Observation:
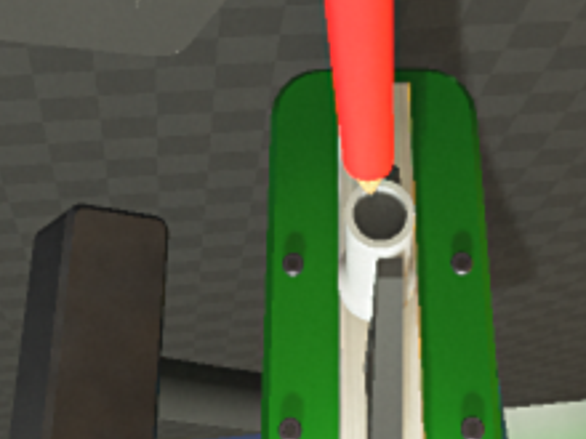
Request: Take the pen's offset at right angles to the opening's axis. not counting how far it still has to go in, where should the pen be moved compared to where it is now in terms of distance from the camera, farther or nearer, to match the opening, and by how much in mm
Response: farther, 1.1 mm
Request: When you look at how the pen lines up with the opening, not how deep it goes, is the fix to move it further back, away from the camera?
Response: Yes
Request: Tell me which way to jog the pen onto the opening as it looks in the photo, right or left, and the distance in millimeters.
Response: Right, 1.6 millimeters
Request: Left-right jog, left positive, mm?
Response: -1.6 mm
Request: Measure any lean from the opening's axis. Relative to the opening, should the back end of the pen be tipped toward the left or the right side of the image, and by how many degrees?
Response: Toward the right side, 1.8 degrees
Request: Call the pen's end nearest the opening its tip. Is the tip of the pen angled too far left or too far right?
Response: Too far right
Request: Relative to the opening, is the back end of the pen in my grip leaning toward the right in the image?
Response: No
